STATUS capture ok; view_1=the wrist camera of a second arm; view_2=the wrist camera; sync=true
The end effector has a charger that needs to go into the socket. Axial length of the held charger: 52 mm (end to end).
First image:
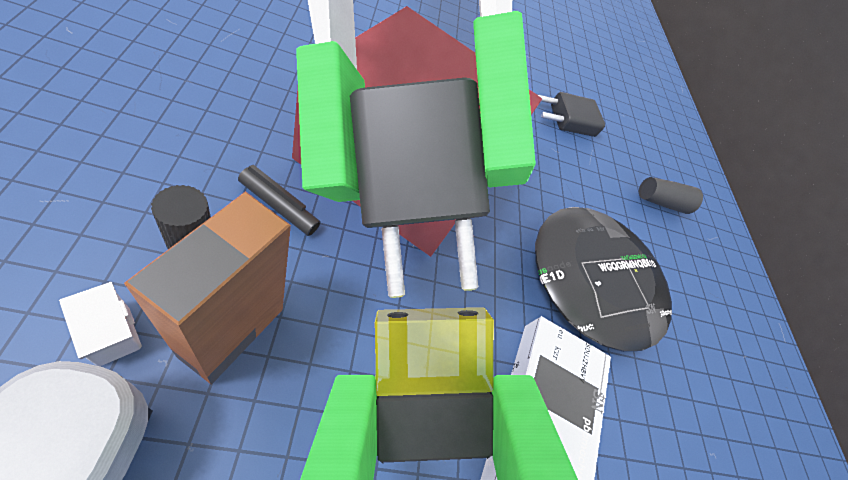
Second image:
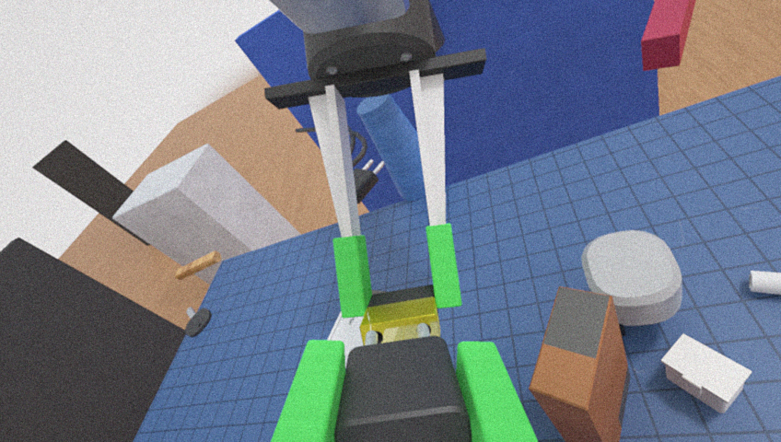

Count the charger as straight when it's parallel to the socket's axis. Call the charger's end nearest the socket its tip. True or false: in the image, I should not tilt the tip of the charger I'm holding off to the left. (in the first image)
False

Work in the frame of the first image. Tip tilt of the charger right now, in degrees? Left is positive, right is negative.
-5°

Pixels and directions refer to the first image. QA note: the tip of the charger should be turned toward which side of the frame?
Left

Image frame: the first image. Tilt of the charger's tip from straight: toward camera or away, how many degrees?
Toward, 4°

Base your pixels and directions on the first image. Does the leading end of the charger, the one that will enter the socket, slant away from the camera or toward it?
toward

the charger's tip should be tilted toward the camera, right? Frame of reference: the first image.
no

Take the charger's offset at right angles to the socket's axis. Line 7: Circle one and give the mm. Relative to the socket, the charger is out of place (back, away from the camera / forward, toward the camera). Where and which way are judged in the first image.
Forward, toward the camera, 4 mm

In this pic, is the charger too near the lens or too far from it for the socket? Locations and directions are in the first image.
Too near
